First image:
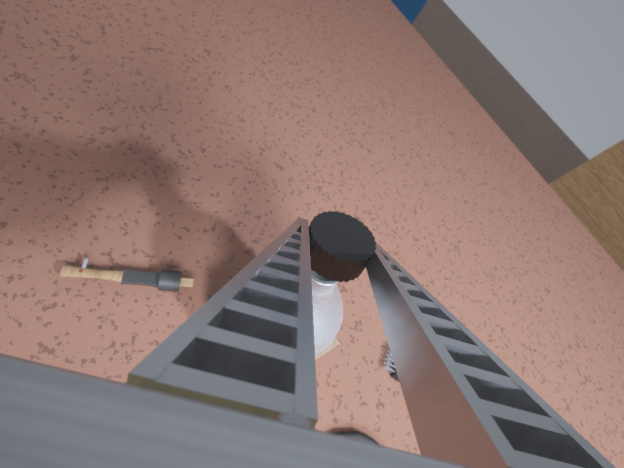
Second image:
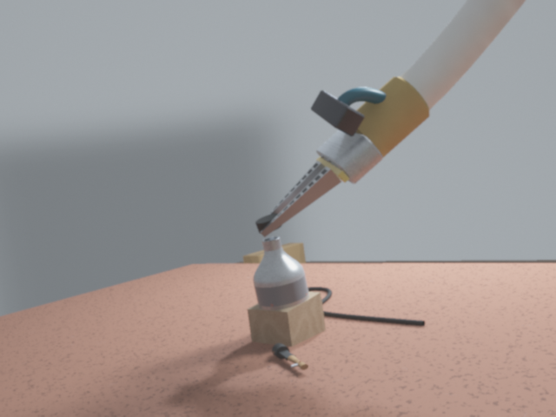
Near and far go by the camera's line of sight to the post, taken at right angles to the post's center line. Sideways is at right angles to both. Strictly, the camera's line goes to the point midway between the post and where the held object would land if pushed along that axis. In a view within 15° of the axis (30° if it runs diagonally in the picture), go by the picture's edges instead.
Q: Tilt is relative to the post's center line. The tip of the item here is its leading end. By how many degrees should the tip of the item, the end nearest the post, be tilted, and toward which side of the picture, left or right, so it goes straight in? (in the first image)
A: 8° to the left
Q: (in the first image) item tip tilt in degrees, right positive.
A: 8
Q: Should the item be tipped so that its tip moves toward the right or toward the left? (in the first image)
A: Its tip should move toward the left.
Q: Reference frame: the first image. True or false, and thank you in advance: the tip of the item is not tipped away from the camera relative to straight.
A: True
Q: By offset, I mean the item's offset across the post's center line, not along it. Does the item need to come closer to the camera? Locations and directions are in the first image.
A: No.
